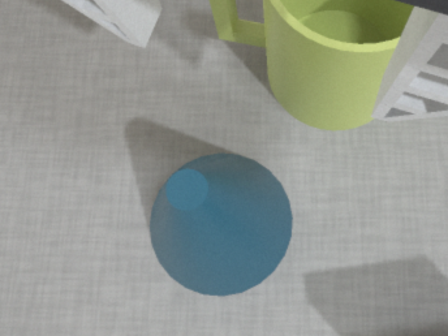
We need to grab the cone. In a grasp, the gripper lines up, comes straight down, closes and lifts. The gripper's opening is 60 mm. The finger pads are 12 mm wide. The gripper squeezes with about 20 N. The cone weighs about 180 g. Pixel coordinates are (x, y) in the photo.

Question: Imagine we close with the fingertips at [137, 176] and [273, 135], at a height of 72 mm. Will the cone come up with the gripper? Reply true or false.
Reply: false
